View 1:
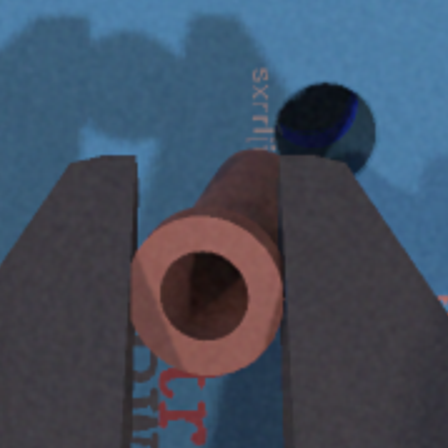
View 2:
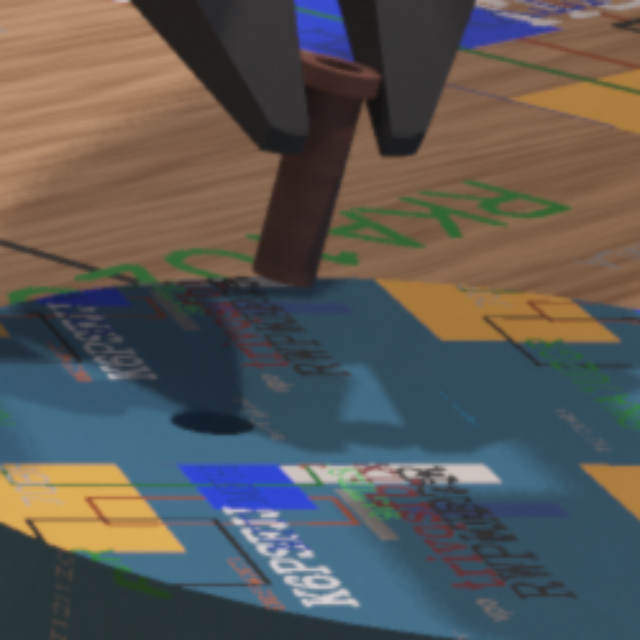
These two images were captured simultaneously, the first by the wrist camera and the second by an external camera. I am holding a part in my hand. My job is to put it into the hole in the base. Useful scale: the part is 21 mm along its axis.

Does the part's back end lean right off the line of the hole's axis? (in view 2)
Yes
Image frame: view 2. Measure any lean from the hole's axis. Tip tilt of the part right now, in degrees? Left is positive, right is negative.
+9°
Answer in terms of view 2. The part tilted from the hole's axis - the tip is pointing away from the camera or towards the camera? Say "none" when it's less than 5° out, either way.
none
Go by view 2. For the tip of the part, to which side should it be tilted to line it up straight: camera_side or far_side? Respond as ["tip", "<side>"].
["tip", "far_side"]
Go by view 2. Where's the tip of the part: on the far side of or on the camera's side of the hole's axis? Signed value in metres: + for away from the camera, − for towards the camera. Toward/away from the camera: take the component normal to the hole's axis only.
0.003
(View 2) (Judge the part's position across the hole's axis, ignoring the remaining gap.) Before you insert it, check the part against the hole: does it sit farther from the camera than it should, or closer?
Farther
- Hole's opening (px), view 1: [325, 133]
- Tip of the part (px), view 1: [256, 193]
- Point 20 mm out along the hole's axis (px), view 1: [355, 201]
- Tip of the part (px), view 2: [282, 276]
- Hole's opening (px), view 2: [212, 421]
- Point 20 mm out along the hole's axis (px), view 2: [231, 214]
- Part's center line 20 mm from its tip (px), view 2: [337, 71]
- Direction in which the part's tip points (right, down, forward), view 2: [-0.25, 0.96, 0.16]
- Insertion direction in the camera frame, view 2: [-0.09, 0.97, 0.21]
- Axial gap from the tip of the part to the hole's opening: 0.014 m
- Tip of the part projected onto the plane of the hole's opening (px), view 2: [269, 418]
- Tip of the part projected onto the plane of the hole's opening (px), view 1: [250, 148]
